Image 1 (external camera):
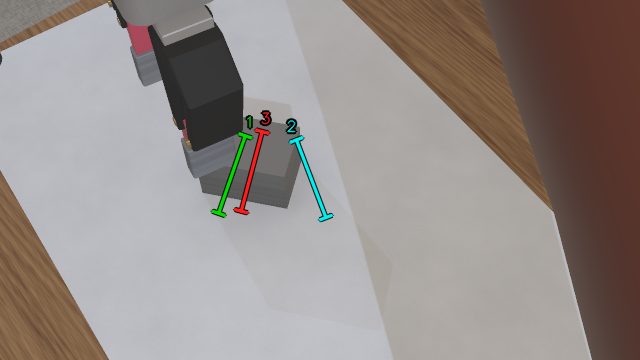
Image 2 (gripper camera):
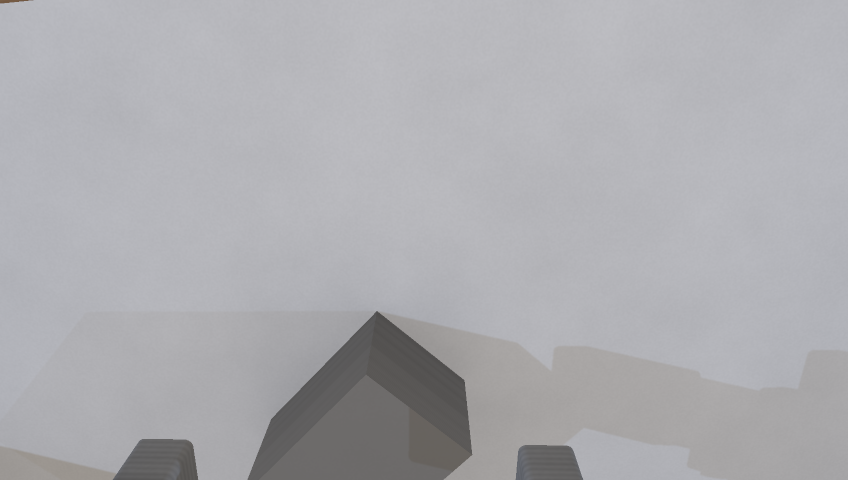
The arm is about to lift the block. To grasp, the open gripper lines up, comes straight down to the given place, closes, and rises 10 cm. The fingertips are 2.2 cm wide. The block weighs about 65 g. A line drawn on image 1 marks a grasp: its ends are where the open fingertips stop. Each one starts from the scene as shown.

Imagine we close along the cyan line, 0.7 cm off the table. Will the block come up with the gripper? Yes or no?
No

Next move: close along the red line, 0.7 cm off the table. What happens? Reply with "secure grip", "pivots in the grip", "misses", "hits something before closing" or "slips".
secure grip
